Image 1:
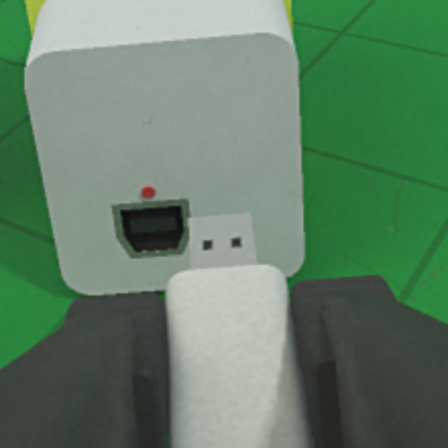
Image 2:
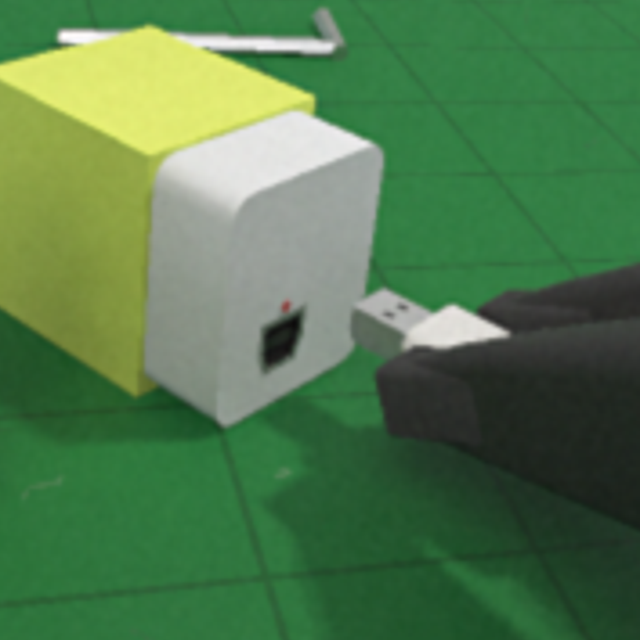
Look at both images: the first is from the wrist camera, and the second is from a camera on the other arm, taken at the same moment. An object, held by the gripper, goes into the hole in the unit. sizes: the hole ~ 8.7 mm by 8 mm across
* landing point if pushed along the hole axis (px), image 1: x=217, y=193
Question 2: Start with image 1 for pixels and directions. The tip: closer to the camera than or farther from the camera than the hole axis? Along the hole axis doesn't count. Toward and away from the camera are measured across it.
closer
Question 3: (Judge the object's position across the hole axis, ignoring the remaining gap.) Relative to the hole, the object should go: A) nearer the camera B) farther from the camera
B
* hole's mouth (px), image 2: x=281, y=341
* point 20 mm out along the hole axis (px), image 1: x=152, y=336
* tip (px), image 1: x=221, y=235
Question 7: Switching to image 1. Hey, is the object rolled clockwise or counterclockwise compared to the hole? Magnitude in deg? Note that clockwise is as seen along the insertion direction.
0°
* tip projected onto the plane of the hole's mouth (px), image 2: x=323, y=293
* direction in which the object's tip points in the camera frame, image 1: [-0.01, -0.49, 0.87]
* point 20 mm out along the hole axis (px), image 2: x=378, y=397
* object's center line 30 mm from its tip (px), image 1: x=238, y=429
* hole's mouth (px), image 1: x=153, y=229
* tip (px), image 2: x=364, y=315
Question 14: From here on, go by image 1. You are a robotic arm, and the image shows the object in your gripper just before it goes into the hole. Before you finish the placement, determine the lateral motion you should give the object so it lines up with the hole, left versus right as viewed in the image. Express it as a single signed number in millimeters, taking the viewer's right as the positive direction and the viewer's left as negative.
-9.2 mm
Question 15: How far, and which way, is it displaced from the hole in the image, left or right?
9.2 mm right
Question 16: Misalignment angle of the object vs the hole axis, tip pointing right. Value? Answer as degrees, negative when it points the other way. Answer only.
0
